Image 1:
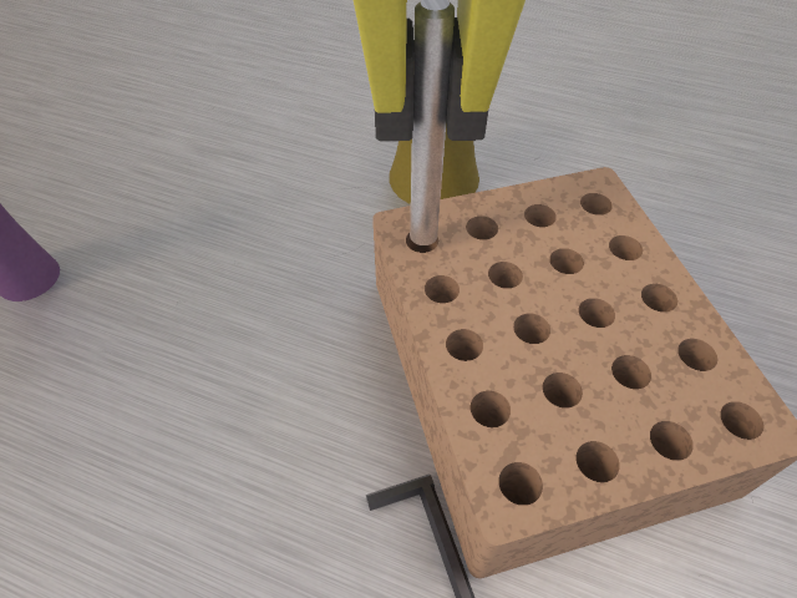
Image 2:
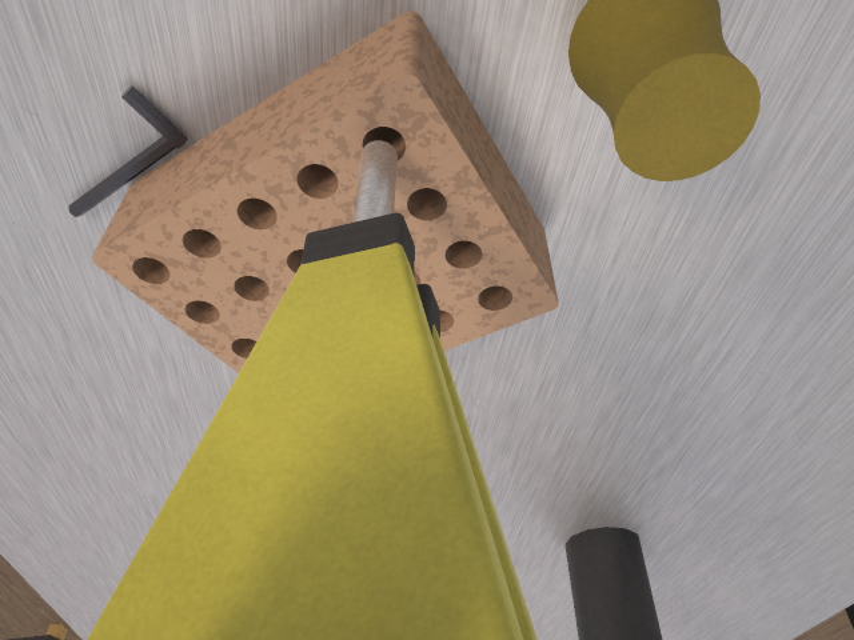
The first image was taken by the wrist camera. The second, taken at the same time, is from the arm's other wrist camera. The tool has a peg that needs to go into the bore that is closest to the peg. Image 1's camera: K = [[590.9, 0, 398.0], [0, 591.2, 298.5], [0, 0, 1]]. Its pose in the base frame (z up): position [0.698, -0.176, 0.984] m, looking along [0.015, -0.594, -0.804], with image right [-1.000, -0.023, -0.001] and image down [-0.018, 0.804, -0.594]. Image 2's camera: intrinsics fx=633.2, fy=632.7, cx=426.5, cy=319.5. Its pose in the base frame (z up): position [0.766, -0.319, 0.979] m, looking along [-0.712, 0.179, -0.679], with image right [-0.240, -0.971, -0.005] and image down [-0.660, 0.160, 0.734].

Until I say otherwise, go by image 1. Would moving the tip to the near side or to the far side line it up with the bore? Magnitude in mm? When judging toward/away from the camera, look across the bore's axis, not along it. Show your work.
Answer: Image 1: tip at (423, 238), bore at (422, 240)
Image 2: tip at (379, 153), bore at (384, 146)
Let g be the gap along the axis, d the offset away from image 1's camera, and s the offset to the right in image 1
s ≈ 0.4 mm
In image 1 it looks 0.7 mm out along the axis: 0.67 g + 0.74 d = 0.7
In image 2 it looks -0.8 mm across the axis (right is positive): 0.94 d + 0.33 s = -0.8
Solving: g = 2.1 mm, d = -1.0 mm
=> 1.0 mm to the far side

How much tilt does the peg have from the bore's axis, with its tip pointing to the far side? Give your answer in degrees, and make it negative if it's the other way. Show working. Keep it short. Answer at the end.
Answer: If it were straight, the peg would be seen about 42° from end-on
It's seen about 42° from end-on
Its back end leans 42 - 42 = 0°
=> 0

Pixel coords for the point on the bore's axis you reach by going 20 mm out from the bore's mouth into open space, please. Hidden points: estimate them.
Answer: (424, 188)

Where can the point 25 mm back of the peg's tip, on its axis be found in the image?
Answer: (426, 170)

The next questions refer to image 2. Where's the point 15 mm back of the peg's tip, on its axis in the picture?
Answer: (375, 194)

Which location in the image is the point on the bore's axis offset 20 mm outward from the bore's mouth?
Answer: (379, 201)

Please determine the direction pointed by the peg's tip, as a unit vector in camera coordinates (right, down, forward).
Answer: [0.00, -0.73, 0.68]

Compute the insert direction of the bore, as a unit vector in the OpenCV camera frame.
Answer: [0.00, -0.73, 0.68]

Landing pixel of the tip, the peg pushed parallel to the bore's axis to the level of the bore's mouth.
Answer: (380, 148)

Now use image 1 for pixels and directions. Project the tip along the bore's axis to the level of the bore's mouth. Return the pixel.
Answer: (423, 242)

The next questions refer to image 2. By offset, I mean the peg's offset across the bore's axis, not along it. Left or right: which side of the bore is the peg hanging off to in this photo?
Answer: left

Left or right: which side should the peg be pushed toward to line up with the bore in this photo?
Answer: right
